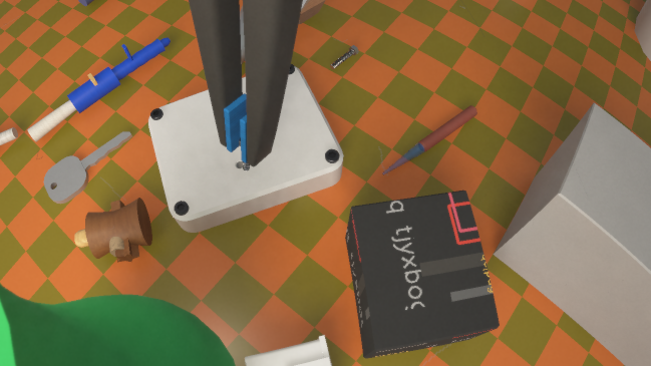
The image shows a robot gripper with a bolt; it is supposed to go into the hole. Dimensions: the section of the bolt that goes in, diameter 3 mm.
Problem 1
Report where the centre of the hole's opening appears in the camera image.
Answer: (240, 164)

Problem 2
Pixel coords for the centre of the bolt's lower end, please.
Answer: (246, 168)

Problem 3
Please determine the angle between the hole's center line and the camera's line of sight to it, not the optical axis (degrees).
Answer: 31 deg

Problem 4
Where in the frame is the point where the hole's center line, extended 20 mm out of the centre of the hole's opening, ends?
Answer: (231, 138)

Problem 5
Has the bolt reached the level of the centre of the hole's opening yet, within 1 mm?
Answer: yes

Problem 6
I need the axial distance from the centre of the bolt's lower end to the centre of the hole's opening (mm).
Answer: 0.7 mm

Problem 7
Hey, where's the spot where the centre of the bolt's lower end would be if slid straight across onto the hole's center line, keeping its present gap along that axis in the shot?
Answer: (239, 163)

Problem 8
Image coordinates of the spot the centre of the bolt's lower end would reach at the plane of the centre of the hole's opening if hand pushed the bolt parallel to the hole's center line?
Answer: (246, 169)

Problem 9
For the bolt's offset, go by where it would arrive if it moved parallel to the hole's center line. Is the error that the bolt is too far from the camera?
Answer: No

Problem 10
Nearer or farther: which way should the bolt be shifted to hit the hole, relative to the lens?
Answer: Farther

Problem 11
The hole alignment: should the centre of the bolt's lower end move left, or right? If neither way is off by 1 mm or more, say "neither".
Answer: left

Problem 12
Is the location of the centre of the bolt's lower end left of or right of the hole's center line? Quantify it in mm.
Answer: right, 2.0 mm

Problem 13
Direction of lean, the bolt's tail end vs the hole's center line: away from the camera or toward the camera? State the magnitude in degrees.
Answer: Unclear from this view: somewhere between 1 deg toward and 36 deg away. A closer look or another angle would help.

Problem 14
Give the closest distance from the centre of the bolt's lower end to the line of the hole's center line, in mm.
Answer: 3.7 mm
